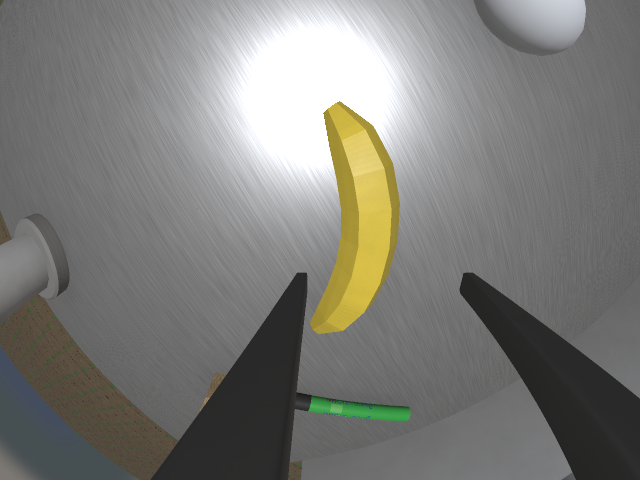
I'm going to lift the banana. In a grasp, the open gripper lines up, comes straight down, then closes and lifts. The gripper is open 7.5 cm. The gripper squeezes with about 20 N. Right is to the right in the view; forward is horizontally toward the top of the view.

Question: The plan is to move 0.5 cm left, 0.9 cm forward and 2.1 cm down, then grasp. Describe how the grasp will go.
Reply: The fingers miss it, and close on air.

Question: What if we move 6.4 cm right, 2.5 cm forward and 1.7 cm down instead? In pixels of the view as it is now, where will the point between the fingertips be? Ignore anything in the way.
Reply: (495, 223)

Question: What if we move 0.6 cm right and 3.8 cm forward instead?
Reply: (410, 201)

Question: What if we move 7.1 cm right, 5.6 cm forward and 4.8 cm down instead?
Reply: (483, 163)

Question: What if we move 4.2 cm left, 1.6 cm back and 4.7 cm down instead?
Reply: (305, 270)

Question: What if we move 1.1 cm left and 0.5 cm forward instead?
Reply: (367, 272)

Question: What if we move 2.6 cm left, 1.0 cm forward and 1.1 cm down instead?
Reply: (332, 254)

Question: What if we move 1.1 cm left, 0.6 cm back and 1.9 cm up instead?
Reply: (371, 318)
